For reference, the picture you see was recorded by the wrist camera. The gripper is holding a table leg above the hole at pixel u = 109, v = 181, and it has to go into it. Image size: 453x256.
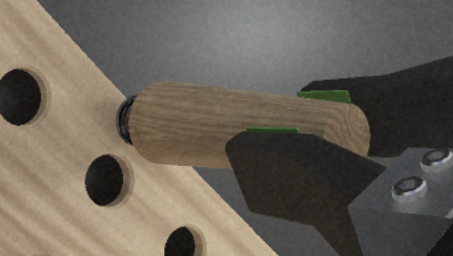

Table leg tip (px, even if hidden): (136, 120)
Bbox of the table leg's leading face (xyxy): [116, 96, 156, 143]
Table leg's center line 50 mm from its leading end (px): (242, 129)
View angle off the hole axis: 31 deg
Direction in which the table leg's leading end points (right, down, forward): [-0.71, -0.08, 0.70]
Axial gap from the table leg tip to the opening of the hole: 5.6 mm
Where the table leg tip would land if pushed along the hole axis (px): (127, 120)
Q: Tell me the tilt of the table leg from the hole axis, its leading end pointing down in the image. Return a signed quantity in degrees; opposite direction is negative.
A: -3
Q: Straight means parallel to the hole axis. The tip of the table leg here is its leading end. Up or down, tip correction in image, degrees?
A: Down 3°
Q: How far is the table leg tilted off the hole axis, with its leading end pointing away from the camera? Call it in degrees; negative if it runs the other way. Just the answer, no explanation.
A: 1
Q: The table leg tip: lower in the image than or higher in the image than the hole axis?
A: Higher
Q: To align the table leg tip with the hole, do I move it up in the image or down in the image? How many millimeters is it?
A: Down, 19.1 mm
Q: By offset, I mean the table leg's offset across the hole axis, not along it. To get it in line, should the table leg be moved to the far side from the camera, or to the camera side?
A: To the camera side, 4.8 mm.
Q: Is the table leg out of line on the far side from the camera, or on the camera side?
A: On the far side from the camera, 4.8 mm.
